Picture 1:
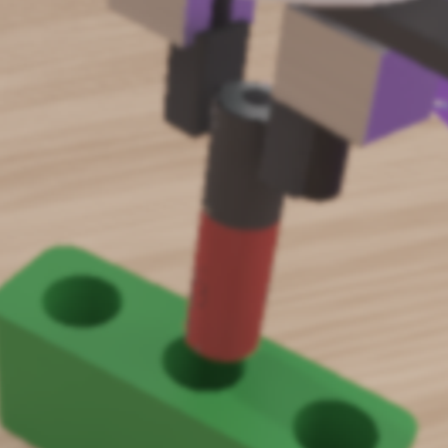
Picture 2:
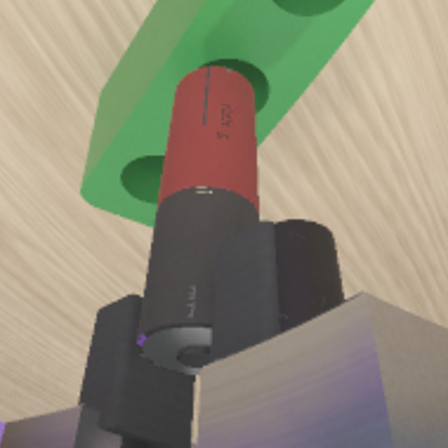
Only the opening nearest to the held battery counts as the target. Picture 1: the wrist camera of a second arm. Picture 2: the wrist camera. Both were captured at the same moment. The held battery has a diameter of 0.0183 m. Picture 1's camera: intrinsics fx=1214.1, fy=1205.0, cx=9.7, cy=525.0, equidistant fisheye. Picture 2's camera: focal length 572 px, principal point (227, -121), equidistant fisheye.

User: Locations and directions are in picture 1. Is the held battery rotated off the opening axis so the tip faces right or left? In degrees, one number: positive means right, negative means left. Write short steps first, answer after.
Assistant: Tip at (222, 336)
50 mm back along its center line: (248, 159)
If it were straight, that would be at (240, 167)
The difference has a component of 7.7 px right
At about 4.7 px/mm, that's 7.7 / 4.7 = 1.6 mm
Its tail end leans asin(1.6 / 50) = 2° that way, so its tip points left
Final answer: -2
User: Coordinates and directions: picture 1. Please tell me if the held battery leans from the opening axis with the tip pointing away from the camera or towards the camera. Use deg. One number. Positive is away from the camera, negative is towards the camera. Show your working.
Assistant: If it were straight, the held battery would be seen about 47° from end-on
It's seen about 51° from end-on
Its tail end leans 51 - 47 = 4° away from the camera, so its tip points towards the camera
Final answer: -4
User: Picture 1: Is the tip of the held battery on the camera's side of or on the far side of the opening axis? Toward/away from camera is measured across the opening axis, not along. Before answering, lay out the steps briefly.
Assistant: Picture 1: tip at (222, 336), opening at (204, 362)
Picture 2: tip at (214, 97), opening at (226, 92)
Let g be the gap along the axis, d the offset away from picture 1's camera, and s the offset to the right in picture 1
s ≈ 3.6 mm
In picture 1 it looks 6.7 mm out along the axis: 0.72 g + 0.7 d - 0.01 s = 6.7
In picture 2 it looks -2.9 mm across the axis (right is positive): -0.99 d + 0.1 s = -2.9
Solving: g = 6.2 mm, d = 3.3 mm
Final answer: Far side
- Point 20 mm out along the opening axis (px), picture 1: (210, 300)
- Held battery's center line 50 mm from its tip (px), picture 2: (204, 275)
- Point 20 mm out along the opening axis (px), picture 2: (231, 150)
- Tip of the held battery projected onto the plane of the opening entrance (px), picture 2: (213, 81)
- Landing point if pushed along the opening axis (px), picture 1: (219, 354)
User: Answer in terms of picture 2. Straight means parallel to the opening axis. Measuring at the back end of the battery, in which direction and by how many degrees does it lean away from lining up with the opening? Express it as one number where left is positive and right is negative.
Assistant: +4°
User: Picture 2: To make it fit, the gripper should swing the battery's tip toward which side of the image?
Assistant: Left
